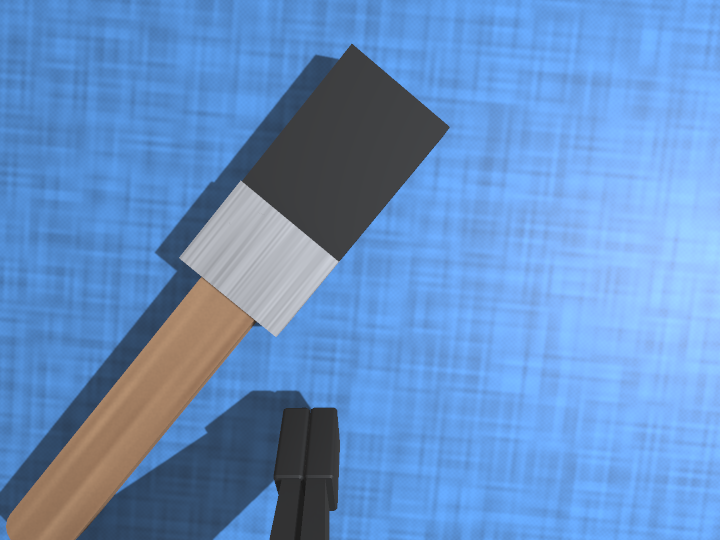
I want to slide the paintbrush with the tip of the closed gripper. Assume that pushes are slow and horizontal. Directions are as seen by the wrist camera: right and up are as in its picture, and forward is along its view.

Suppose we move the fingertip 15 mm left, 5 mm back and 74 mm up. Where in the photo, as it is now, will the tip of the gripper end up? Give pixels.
(254, 158)

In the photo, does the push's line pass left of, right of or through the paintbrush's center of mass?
Right of it

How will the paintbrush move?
It slides, and turns counterclockwise by about 25° (seen from above).

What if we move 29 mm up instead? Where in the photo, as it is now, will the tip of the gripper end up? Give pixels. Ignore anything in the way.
(313, 323)
